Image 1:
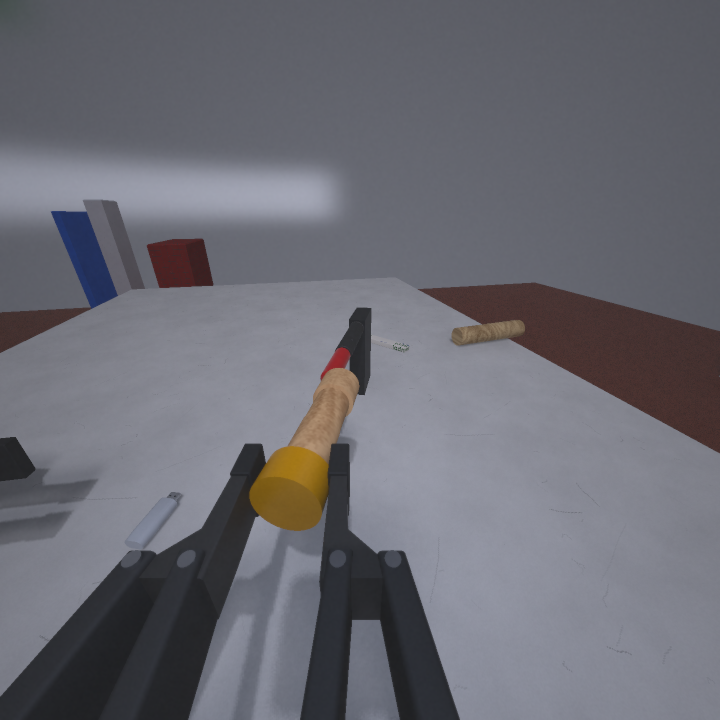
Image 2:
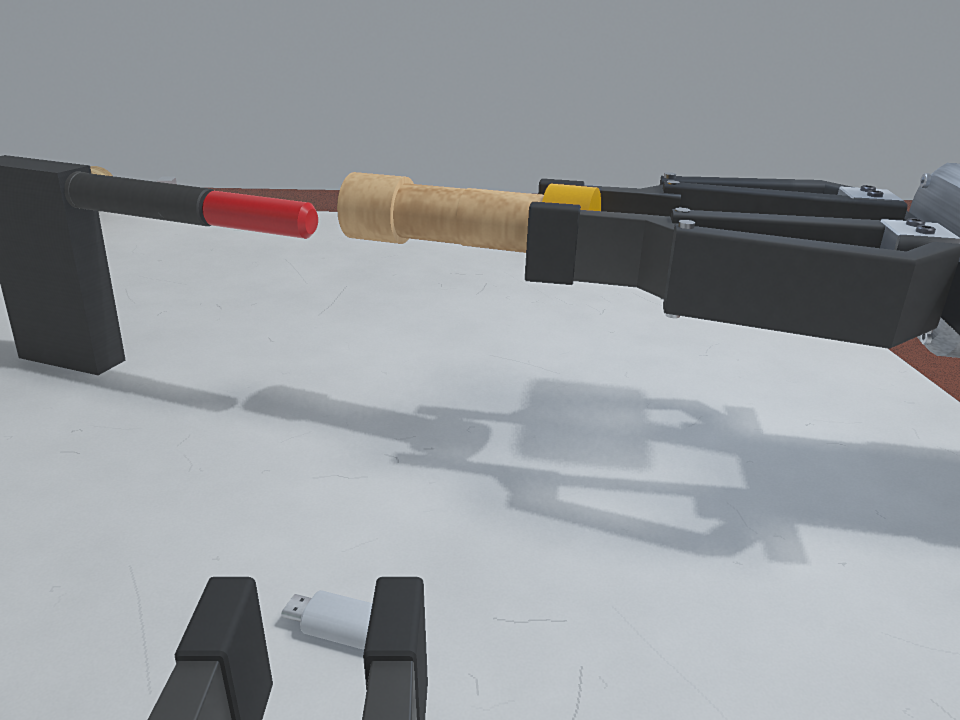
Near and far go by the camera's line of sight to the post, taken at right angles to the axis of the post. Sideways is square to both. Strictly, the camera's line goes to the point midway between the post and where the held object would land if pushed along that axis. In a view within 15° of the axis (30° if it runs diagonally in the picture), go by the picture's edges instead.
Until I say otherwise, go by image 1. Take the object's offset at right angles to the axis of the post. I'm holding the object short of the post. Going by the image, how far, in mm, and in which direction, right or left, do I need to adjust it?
8.7 mm, left
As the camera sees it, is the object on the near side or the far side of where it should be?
the near side
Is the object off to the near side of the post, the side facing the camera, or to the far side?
near
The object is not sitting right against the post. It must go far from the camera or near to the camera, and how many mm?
Far from the camera, by 9.1 mm.
